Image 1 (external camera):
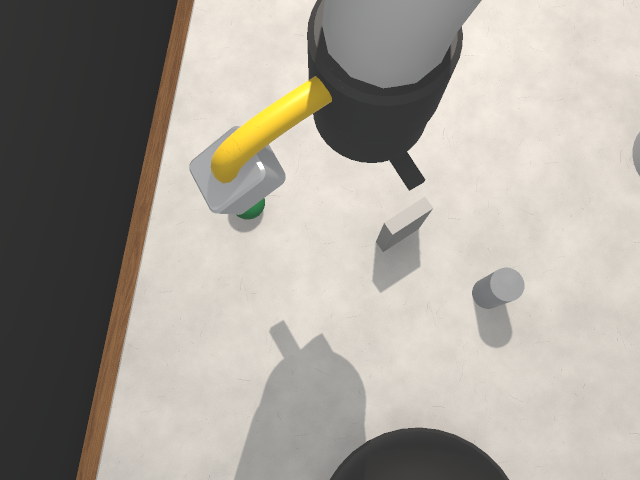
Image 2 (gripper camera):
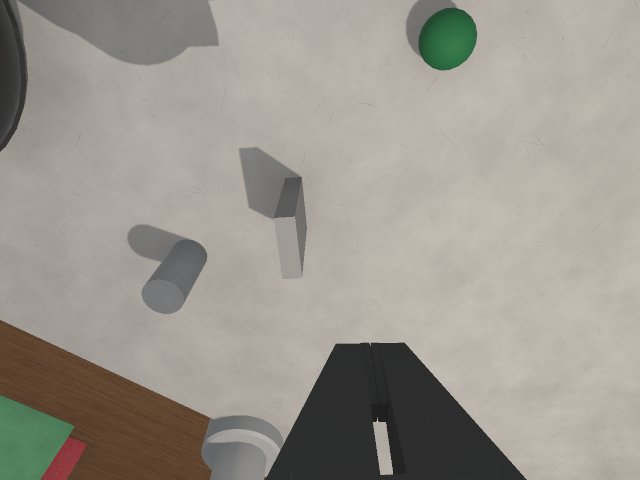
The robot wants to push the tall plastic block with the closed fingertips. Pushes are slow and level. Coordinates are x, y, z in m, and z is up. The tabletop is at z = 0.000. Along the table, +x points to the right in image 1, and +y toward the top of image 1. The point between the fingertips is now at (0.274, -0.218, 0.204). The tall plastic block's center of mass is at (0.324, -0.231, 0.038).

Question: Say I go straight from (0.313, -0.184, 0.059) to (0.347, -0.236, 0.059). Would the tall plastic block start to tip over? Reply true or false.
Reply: true
